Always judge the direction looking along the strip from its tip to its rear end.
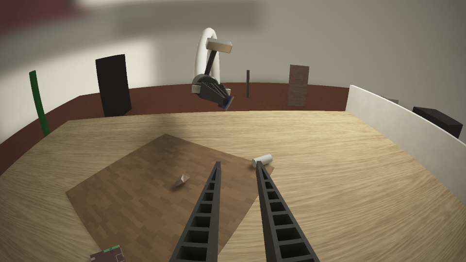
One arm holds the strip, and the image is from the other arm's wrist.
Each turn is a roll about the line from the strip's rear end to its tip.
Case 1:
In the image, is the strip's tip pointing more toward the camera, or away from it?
toward

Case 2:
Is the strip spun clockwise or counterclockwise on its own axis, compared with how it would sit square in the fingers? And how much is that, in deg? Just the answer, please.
24° clockwise

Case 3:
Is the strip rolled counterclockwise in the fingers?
no
